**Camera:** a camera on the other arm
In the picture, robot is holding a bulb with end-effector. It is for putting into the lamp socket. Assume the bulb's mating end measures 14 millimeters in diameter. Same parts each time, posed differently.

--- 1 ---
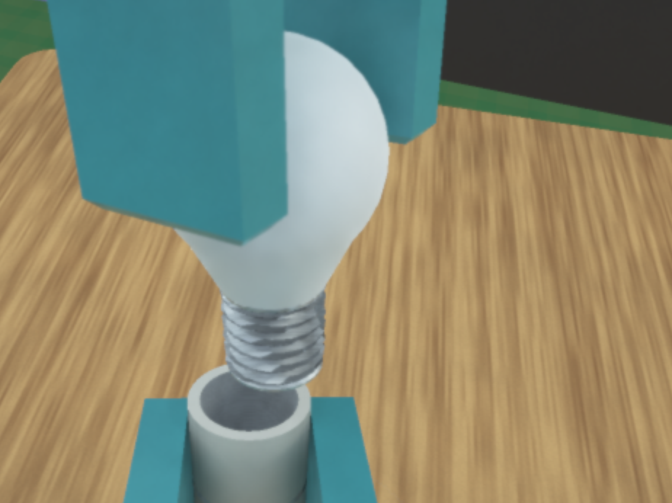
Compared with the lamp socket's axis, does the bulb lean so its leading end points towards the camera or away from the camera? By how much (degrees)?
away, 3.6 deg
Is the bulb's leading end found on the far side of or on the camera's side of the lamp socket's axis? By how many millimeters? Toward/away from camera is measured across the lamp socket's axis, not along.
camera's side, 4.3 mm
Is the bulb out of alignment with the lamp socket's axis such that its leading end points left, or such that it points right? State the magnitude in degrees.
right, 2.3 deg
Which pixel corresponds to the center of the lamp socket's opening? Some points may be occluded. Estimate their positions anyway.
(249, 398)
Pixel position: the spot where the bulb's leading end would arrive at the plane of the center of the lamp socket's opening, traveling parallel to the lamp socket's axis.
(274, 416)

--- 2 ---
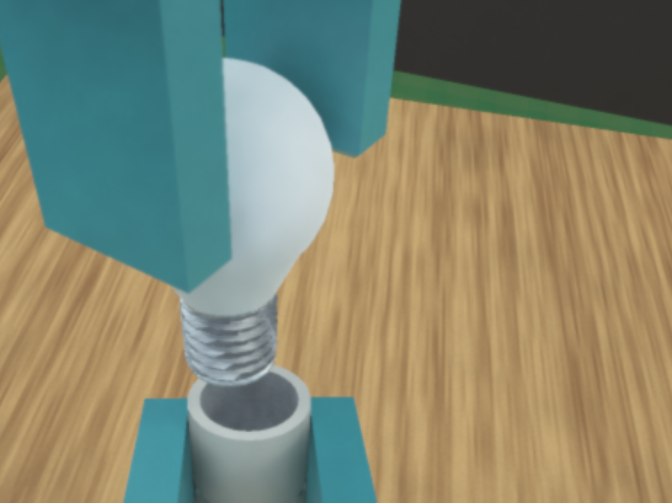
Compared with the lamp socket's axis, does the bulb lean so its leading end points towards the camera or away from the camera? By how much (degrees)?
away, 8.2 deg
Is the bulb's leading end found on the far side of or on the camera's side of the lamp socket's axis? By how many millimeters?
far side, 1.9 mm
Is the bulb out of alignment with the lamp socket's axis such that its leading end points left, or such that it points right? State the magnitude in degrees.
right, 1.1 deg
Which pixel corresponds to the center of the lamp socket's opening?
(249, 398)
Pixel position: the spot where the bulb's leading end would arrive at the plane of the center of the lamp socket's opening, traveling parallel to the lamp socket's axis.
(232, 390)

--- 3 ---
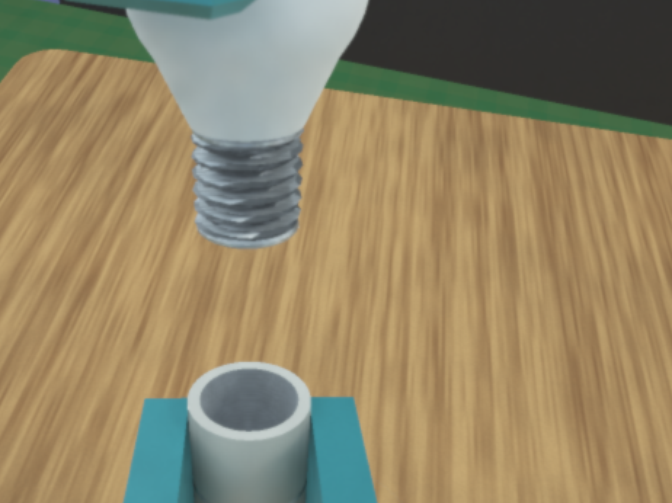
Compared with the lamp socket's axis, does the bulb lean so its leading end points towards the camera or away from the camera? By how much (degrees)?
0.0 deg
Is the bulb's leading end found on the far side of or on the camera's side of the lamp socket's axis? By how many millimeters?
0.0 mm
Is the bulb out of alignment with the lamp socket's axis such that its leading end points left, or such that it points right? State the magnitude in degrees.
0.0 deg
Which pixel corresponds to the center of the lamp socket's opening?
(249, 398)
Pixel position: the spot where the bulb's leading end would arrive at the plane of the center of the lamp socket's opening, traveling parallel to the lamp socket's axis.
(249, 398)

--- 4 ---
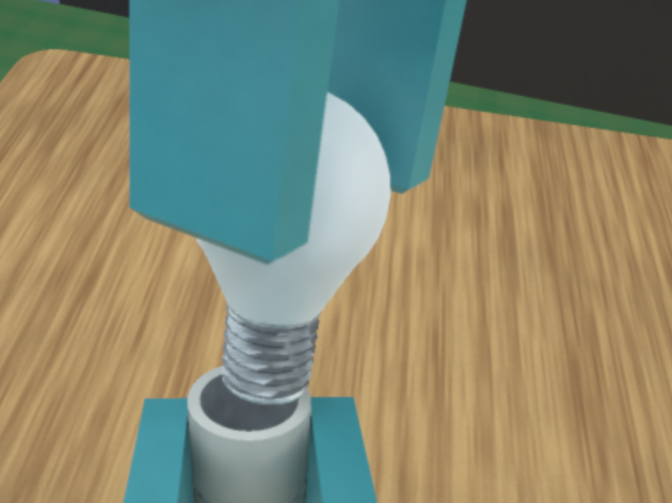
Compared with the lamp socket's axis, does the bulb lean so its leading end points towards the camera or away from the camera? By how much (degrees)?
towards, 3.4 deg
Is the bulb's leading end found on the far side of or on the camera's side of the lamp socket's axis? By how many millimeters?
far side, 2.2 mm
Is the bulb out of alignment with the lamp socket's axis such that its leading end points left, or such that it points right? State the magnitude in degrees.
left, 4.9 deg
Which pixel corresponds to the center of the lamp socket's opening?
(249, 398)
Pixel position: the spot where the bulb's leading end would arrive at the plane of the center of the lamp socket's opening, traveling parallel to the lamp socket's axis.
(265, 389)

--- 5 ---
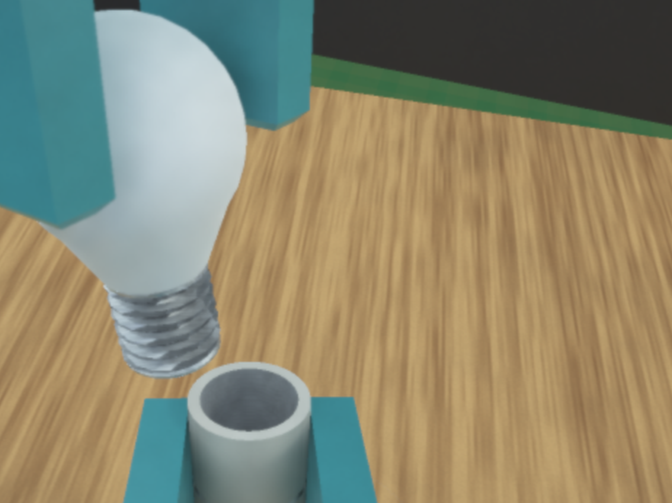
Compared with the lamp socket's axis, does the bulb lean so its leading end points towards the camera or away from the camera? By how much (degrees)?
away, 3.1 deg
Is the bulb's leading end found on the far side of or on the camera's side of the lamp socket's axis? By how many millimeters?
camera's side, 3.8 mm
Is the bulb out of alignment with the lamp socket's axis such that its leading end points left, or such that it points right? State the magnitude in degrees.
right, 6.3 deg
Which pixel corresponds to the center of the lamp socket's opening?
(249, 398)
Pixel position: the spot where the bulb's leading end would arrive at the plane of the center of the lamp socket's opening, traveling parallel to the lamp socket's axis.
(178, 418)

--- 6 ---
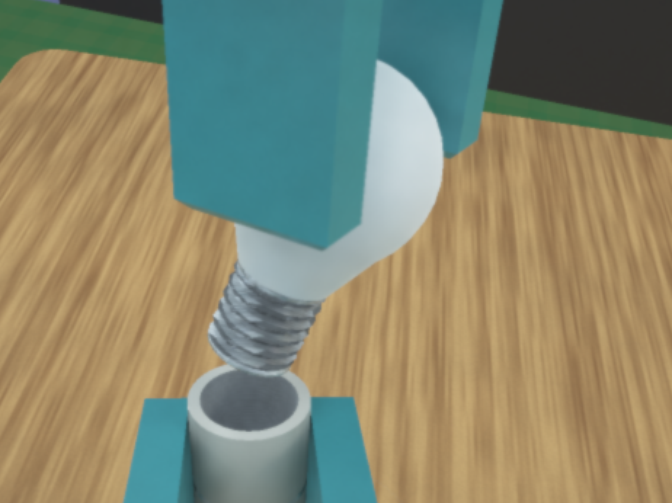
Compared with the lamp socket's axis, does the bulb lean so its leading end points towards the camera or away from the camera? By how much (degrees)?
towards, 1.4 deg
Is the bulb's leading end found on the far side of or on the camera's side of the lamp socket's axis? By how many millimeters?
far side, 1.8 mm
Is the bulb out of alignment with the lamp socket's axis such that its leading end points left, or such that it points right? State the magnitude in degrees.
left, 21.2 deg
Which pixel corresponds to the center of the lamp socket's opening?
(249, 398)
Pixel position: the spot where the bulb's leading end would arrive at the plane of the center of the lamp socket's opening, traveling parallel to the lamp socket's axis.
(249, 390)
